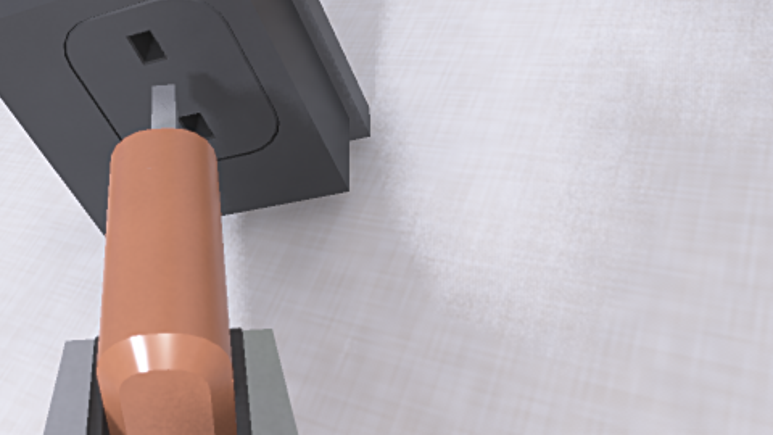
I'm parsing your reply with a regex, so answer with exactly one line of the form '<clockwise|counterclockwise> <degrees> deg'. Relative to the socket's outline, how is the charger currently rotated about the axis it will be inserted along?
clockwise 21 deg
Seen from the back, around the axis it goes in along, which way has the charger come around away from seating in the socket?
Clockwise
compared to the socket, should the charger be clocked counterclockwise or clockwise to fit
counterclockwise
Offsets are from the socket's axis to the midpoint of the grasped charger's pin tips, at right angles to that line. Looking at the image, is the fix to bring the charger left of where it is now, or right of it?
The fix is to bring it left.
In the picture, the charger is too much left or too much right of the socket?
Too much right
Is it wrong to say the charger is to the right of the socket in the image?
No
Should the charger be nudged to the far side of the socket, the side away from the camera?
No
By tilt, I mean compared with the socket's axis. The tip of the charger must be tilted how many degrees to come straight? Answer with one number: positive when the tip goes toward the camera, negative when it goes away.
+5°
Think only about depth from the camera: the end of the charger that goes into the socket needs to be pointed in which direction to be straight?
Toward the camera
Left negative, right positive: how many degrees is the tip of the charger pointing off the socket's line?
-9°
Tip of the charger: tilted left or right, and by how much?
Left by 9°
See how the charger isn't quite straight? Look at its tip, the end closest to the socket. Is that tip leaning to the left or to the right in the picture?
Left
